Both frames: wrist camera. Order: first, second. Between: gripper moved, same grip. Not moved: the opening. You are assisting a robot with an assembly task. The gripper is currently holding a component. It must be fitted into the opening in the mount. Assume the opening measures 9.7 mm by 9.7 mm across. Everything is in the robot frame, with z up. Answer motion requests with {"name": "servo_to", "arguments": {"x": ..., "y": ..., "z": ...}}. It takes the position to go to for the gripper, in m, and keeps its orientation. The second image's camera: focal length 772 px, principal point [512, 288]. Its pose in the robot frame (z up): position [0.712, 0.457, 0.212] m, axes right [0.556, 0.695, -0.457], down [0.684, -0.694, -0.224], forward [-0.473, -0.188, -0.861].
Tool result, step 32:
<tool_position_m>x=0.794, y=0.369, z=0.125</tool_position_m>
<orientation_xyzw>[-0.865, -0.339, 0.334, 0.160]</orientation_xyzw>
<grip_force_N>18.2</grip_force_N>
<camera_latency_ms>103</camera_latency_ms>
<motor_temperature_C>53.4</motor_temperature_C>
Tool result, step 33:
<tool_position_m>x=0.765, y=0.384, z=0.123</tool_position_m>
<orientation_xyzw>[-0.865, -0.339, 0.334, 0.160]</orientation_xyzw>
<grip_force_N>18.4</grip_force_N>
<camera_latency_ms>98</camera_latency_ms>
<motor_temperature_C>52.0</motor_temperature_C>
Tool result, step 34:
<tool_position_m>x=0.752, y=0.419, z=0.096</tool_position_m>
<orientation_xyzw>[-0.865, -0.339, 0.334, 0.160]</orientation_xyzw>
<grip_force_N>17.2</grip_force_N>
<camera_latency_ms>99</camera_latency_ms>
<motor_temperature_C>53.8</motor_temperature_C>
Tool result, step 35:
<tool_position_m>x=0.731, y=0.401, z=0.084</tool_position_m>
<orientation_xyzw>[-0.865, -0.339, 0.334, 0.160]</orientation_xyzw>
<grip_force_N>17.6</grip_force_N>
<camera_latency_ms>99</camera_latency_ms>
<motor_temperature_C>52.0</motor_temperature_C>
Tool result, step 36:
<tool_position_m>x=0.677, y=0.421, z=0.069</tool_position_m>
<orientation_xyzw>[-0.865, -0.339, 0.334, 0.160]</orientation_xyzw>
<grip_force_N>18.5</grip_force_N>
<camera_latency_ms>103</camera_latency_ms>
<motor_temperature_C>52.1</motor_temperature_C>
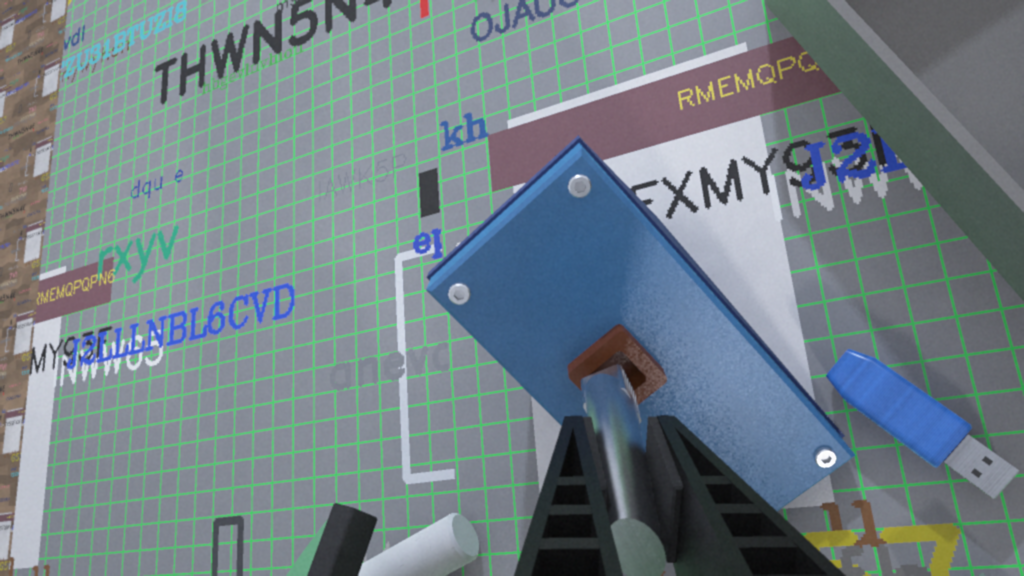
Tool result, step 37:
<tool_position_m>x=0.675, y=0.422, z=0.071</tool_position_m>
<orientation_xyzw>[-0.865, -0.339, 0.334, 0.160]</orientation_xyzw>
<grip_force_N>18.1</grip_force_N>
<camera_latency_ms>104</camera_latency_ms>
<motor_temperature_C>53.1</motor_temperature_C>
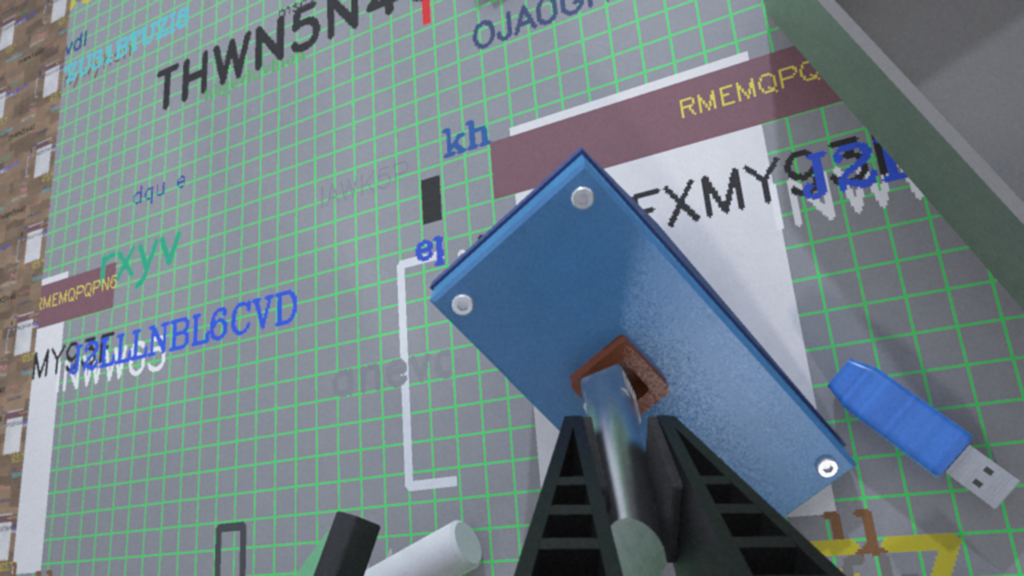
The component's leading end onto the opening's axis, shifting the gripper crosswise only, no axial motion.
{"name": "servo_to", "arguments": {"x": 0.678, "y": 0.423, "z": 0.068}}
